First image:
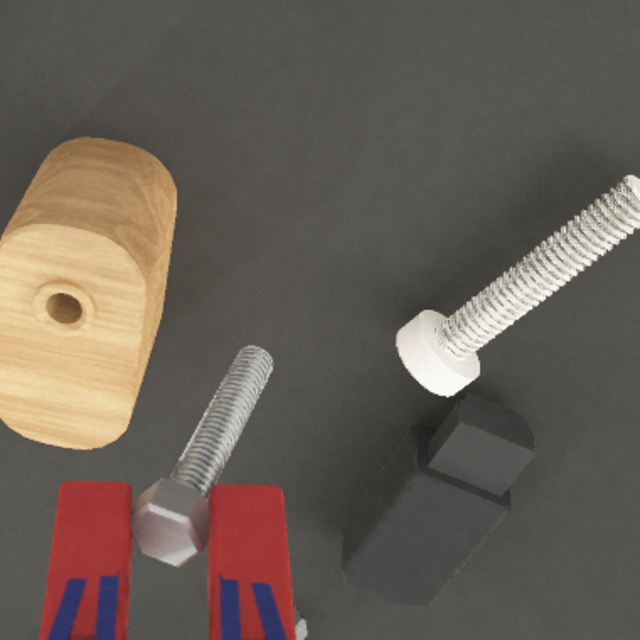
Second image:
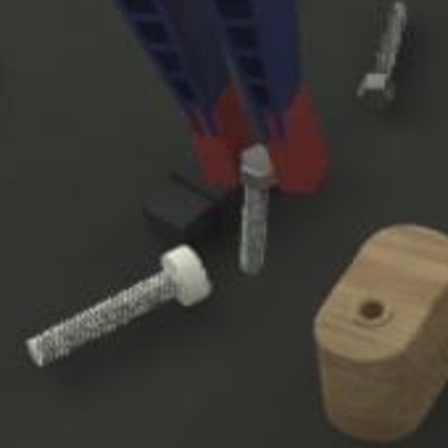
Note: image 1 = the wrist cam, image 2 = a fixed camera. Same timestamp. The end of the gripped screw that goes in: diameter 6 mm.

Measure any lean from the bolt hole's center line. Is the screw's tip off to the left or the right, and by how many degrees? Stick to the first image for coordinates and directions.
The right, 11°
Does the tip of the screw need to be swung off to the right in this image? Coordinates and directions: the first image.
No.
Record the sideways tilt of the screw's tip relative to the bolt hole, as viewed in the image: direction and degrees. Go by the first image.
Right, 11°
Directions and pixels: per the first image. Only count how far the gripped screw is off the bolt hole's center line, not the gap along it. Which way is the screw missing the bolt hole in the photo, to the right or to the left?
It's missing it to the right.
